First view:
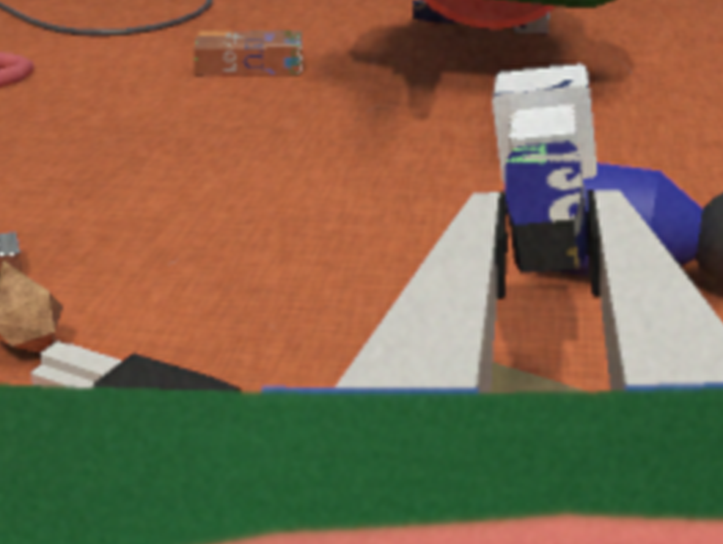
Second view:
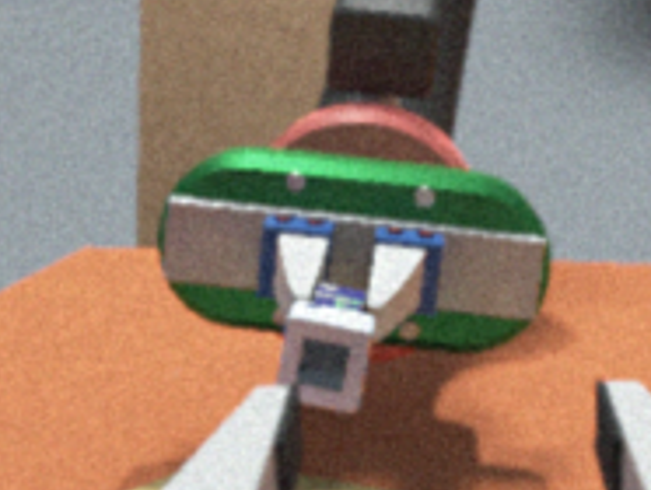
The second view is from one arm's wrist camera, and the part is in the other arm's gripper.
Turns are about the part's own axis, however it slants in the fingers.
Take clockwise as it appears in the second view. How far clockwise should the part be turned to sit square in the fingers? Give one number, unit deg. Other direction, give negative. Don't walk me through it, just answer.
-5

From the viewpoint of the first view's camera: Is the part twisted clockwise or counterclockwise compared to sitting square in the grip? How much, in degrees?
Counterclockwise, 5°
